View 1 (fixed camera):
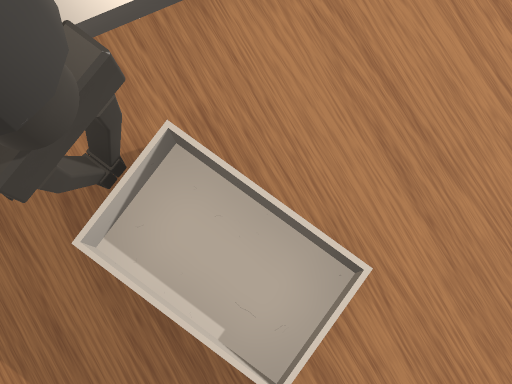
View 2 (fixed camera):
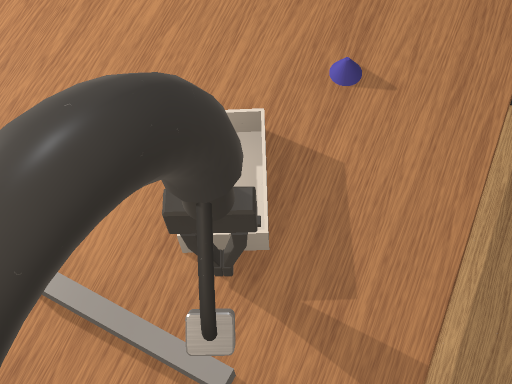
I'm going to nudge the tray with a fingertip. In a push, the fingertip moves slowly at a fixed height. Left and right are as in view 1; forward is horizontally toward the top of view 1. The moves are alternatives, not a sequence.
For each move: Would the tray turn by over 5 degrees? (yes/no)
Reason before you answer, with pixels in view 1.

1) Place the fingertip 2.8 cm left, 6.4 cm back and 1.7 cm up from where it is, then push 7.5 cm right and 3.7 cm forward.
Center of mass: (223, 259)
Path: (55, 258) to (167, 203)
Looking along the push, its line passes 5.0 cm left of the center of mass.
Pushing on the left turns it clockwise.
Answer: yes

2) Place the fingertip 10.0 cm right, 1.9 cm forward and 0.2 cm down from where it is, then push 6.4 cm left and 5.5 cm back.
Center of mass: (223, 259)
Path: (246, 142) to (155, 219)
Looking along the push, its line passes 5.4 cm right of the center of mass.
Pushing on the right turns it counterclockwise.
Answer: yes

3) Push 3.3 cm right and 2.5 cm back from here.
Center of mass: (223, 259)
Path: (106, 169) to (152, 204)
The line of the push goes through the center of mass.
That leaves almost no lever to turn it.
Answer: no

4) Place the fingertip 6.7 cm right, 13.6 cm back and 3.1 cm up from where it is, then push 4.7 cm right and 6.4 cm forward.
Center of mass: (223, 259)
Path: (193, 370) to (267, 269)
Looking along the push, its line passes 2.9 cm right of the center of mass.
Pushing on the right turns it counterclockwise.
Answer: yes

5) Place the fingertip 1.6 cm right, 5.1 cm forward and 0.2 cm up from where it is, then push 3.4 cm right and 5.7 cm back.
Center of mass: (223, 259)
Path: (130, 97) to (175, 176)
The line of the push goes through the center of mass.
That leaves almost no lever to turn it.
Answer: no
